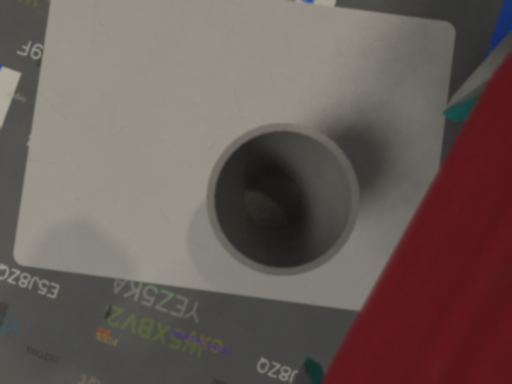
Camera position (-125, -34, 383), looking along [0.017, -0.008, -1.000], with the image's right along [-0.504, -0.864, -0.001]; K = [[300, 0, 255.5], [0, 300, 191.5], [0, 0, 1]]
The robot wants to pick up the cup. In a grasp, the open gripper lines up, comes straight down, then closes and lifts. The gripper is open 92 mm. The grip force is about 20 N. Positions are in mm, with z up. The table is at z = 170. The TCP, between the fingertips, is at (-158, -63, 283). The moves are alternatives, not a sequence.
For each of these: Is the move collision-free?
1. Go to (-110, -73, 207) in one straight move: No
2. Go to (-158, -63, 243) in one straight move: Yes
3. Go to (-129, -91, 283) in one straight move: Yes
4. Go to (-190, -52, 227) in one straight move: Yes
